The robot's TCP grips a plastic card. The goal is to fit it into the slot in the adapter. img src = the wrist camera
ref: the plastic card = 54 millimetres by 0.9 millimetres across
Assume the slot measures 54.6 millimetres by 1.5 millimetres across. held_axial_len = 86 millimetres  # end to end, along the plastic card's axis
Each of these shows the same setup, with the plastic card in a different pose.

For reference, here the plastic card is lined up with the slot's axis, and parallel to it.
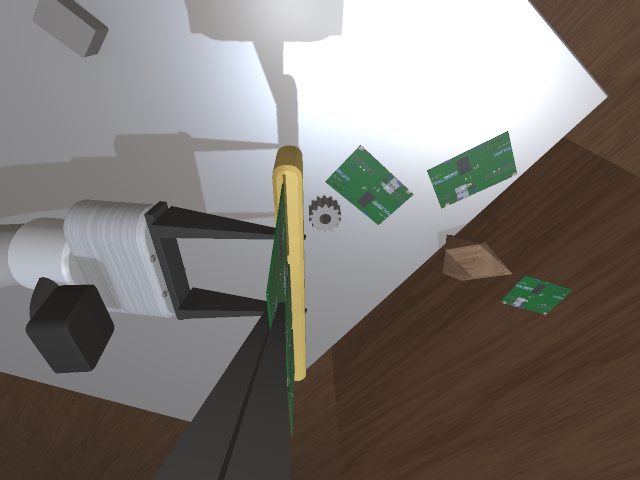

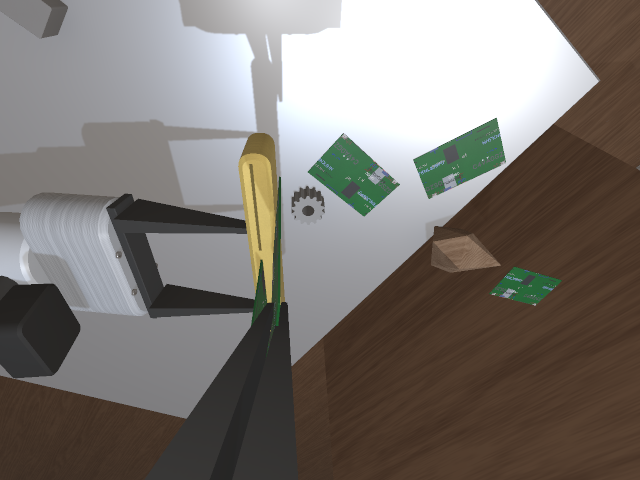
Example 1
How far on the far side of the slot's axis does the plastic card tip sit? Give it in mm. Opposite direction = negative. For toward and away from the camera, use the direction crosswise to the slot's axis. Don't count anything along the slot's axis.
+2.1

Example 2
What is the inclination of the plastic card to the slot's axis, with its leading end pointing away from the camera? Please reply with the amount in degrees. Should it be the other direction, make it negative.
-3

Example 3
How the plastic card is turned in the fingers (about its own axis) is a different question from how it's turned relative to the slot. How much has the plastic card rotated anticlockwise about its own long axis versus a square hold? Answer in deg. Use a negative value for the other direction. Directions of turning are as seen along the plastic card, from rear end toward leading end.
-7

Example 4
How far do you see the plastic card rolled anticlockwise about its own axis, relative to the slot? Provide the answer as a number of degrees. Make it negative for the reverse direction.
-7
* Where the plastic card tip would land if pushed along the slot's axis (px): [276, 217]

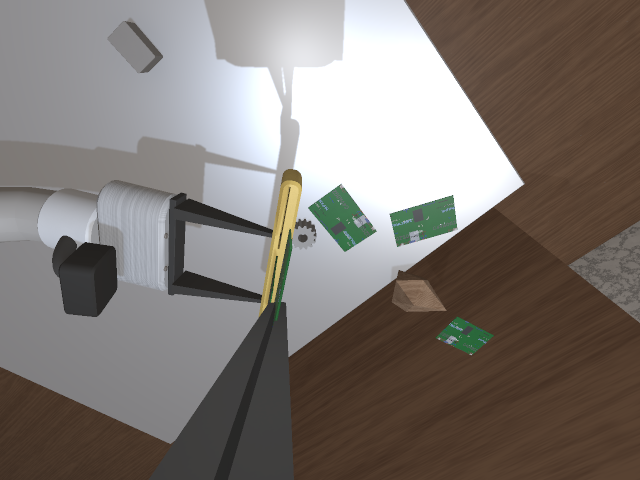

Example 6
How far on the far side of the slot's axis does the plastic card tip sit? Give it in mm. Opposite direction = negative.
+1.9

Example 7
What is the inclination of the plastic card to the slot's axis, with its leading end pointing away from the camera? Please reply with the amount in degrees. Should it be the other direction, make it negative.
+20

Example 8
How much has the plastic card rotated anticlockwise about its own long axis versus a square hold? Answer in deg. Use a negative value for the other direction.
-13

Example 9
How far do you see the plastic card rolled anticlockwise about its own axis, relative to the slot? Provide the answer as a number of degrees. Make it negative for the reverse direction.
-1
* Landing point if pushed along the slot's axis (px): [286, 221]

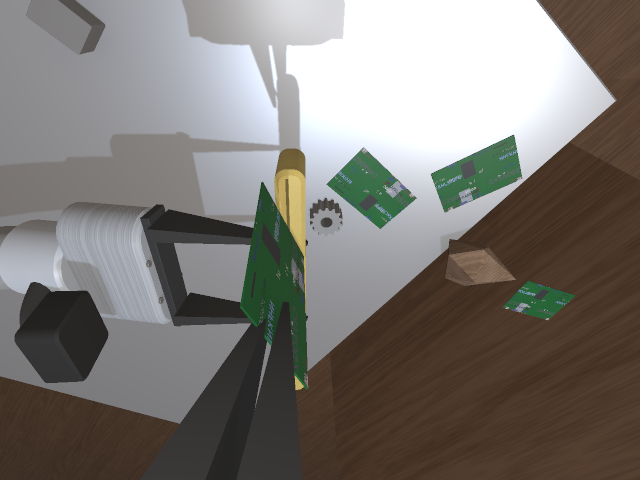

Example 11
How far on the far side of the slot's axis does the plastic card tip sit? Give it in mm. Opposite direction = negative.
-2.5

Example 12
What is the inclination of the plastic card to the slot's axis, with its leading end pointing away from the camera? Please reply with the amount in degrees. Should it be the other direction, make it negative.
-3

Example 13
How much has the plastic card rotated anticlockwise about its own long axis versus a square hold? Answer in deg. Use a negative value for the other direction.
+22

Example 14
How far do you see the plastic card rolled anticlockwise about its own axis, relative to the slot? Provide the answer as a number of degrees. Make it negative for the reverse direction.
+23
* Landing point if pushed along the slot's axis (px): [284, 219]

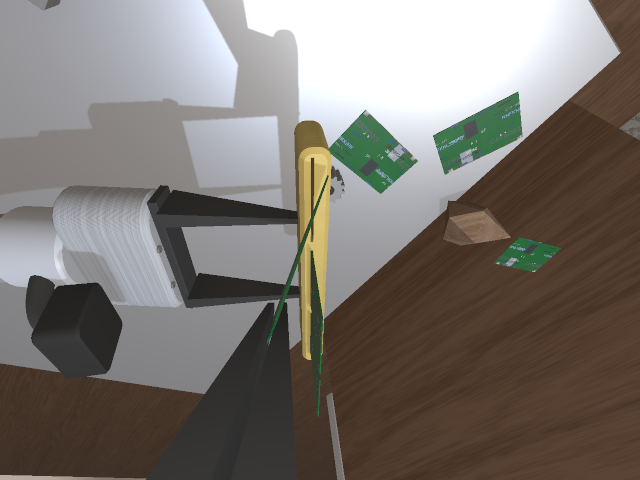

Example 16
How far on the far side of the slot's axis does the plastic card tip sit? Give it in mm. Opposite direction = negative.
+4.2

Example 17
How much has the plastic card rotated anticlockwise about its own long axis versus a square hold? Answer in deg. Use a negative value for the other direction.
-17

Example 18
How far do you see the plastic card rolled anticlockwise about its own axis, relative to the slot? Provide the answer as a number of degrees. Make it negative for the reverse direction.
-16
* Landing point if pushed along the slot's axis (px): [312, 210]

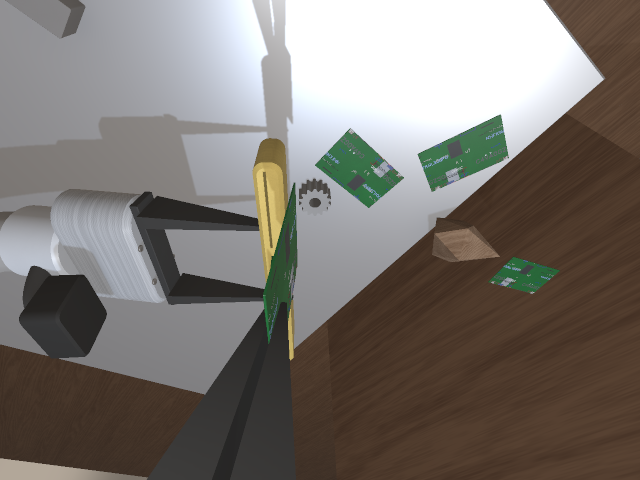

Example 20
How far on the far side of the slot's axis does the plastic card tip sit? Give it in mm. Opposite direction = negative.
-3.4

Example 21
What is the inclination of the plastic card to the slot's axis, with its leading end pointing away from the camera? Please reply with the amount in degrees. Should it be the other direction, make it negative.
+4

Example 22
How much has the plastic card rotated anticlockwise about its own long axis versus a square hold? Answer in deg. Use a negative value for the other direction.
0

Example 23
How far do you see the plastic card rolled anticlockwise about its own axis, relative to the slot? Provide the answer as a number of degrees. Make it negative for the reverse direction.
0
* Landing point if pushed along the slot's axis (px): [296, 211]

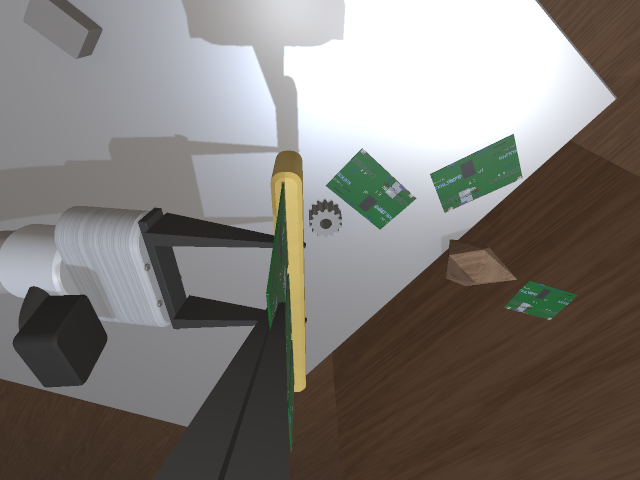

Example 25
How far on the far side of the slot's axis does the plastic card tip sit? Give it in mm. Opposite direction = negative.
+0.1

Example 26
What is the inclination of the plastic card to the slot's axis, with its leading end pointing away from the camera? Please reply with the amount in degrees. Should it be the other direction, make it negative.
0

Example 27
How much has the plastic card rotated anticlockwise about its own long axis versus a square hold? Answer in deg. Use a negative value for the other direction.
0

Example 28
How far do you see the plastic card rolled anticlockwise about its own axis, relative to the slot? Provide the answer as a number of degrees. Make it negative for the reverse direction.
0
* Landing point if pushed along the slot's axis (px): [285, 227]
